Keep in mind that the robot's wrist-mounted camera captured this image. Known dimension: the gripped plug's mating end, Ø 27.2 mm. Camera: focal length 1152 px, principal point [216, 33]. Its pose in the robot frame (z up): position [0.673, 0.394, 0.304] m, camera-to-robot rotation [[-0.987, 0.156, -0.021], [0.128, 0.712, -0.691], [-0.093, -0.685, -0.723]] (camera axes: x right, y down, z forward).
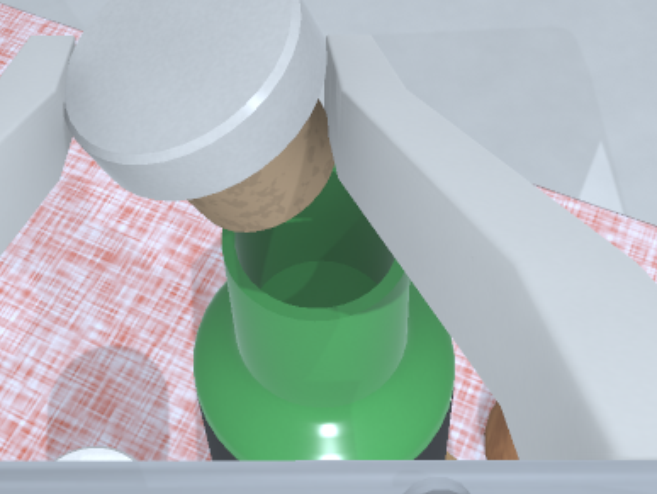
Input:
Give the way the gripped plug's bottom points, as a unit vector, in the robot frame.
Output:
[-0.35, 0.03, -0.94]
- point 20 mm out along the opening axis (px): [311, 164]
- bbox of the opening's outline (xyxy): [235, 170, 398, 308]

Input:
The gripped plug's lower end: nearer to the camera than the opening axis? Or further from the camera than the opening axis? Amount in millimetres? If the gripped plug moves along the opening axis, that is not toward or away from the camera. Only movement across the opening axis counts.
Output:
1.7 mm further

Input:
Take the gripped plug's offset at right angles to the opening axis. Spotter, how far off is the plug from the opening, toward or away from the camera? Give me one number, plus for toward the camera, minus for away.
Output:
-1.7 mm

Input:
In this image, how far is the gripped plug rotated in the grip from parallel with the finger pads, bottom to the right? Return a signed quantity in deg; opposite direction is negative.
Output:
+26
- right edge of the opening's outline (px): [397, 230]
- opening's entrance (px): [315, 235]

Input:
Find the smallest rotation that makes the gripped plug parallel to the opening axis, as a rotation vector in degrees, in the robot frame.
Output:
[-2, -20, 0]

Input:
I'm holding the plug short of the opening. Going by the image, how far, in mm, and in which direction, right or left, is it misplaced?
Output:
7.7 mm, left

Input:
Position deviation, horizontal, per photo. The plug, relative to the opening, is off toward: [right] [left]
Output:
Left
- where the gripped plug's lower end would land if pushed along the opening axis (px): [270, 230]

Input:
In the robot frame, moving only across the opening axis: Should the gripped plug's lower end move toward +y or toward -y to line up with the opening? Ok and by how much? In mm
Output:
2.5 mm +y
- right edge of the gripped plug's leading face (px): [336, 139]

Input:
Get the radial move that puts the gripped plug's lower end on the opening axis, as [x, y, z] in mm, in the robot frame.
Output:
[-7.4, 2.5, 0.0]
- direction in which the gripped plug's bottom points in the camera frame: [0.44, 0.61, 0.67]
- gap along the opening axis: 19.4 mm

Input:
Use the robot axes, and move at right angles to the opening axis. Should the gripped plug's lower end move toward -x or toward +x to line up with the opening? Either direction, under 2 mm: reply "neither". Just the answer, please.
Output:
-x
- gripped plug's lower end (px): [263, 162]

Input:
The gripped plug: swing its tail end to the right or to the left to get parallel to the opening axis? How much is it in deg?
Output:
21° right
